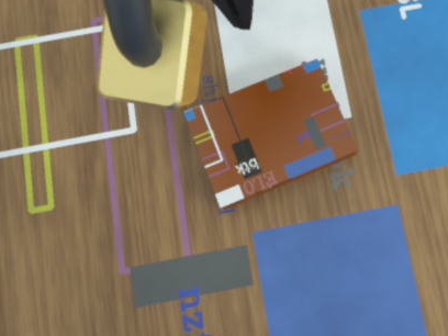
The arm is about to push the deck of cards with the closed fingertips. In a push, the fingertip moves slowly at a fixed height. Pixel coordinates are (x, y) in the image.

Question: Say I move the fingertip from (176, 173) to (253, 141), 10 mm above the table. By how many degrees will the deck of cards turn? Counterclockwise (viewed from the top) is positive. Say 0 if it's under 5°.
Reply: 0
